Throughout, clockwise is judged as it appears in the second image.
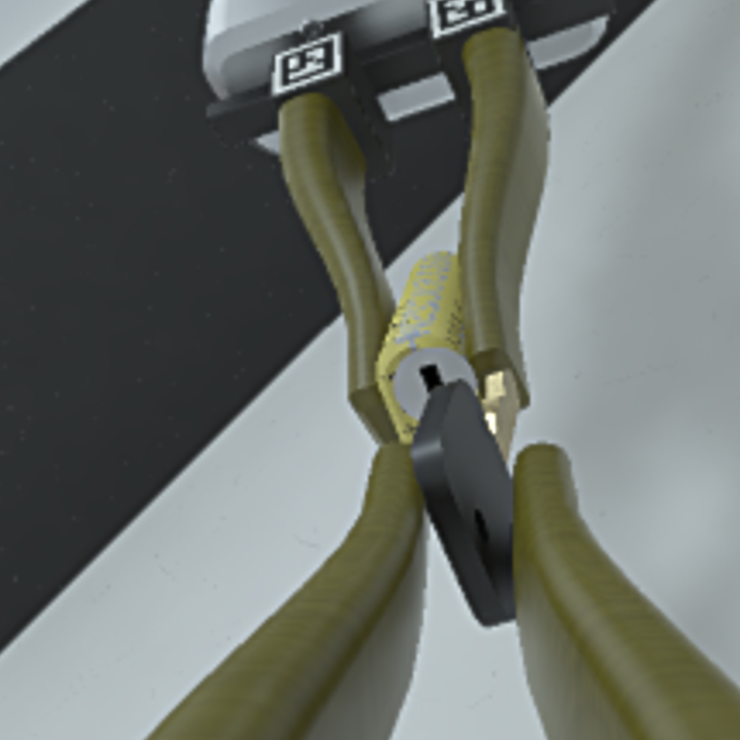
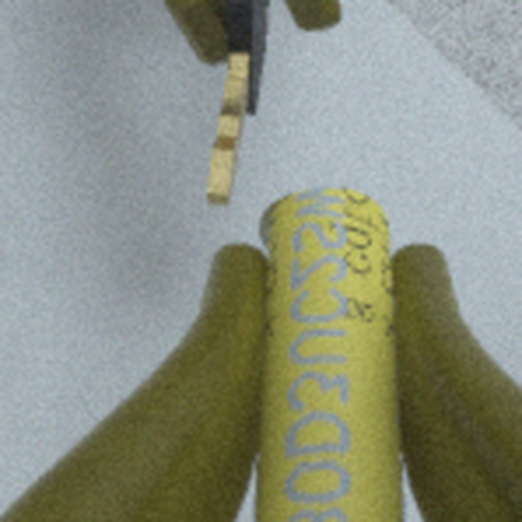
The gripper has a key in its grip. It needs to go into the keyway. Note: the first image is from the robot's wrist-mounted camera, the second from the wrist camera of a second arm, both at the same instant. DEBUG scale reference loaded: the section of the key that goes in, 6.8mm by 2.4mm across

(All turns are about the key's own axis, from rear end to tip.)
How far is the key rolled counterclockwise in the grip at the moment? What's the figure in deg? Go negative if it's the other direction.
-22
